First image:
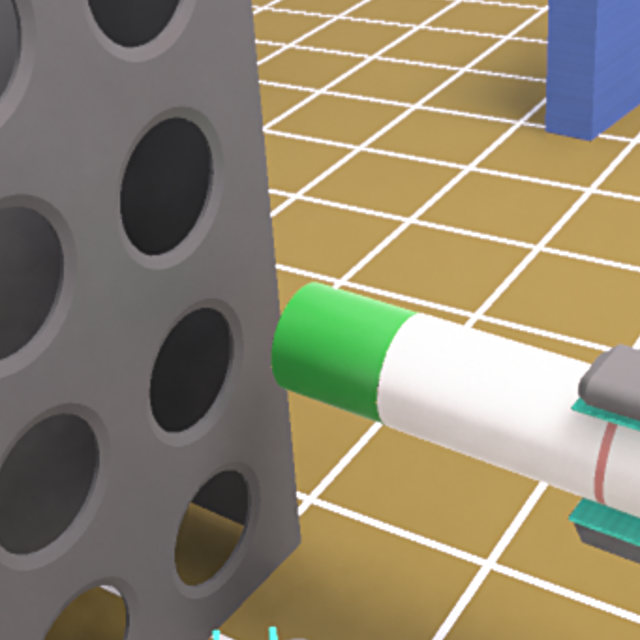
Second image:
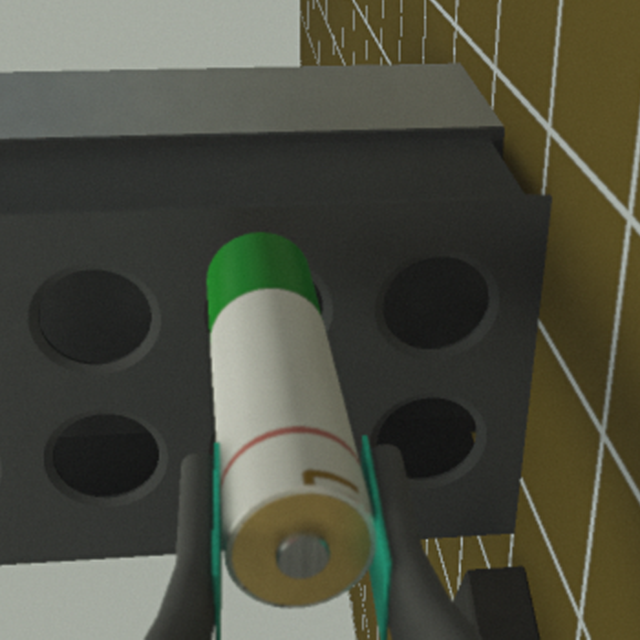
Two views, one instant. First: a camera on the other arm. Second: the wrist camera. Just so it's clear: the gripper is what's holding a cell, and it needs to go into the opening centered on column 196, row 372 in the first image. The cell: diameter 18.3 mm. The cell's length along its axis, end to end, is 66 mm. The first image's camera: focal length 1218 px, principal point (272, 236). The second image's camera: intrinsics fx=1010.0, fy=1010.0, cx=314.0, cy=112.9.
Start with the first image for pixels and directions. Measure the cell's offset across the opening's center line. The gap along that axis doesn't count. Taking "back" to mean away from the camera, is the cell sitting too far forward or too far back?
too far back
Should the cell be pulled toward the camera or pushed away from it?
pulled
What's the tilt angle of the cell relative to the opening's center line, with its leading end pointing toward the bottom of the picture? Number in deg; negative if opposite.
0
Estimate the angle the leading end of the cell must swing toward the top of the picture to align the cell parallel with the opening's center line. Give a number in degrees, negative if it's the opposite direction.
0
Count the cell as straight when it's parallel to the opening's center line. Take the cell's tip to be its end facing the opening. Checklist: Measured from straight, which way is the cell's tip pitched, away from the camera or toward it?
The tip is pitched 3° toward the camera.
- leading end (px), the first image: (300, 335)
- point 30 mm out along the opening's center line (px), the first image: (352, 428)
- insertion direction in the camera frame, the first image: [-0.80, -0.22, 0.55]
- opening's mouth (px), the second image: (268, 313)
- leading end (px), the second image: (258, 277)
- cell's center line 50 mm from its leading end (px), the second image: (288, 465)
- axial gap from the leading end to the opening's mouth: 10.6 mm
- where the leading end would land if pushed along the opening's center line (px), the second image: (256, 247)
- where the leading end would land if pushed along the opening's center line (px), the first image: (249, 319)
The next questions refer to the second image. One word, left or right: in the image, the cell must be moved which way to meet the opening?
right
